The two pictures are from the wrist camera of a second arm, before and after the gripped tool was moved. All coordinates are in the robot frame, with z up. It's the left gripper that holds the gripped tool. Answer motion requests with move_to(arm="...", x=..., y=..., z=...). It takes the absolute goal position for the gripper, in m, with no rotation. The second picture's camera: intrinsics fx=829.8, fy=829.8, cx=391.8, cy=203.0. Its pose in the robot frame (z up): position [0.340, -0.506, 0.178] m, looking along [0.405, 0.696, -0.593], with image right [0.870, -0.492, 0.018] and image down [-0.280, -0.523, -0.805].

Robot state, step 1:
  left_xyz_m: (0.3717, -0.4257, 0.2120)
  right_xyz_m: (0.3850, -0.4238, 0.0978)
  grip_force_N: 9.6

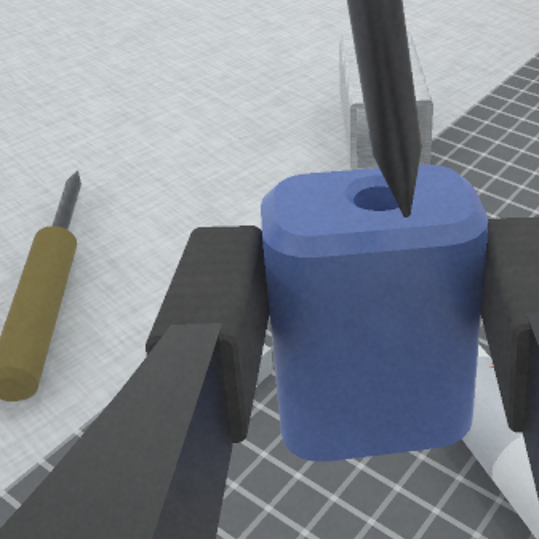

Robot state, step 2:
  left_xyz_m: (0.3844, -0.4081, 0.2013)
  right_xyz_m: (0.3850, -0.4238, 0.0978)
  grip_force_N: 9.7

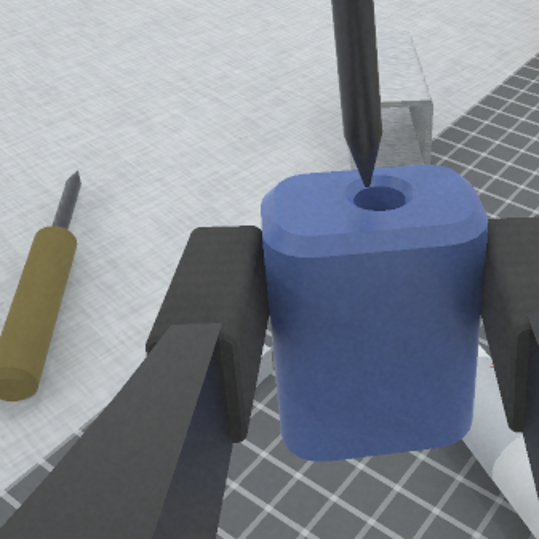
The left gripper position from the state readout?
(0.3844, -0.4081, 0.2013)
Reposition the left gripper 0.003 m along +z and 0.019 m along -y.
move_to(arm="left", x=0.3844, y=-0.4271, z=0.2043)
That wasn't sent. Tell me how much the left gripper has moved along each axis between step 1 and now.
(0.0127, 0.0176, -0.0107)
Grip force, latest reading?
9.7 N
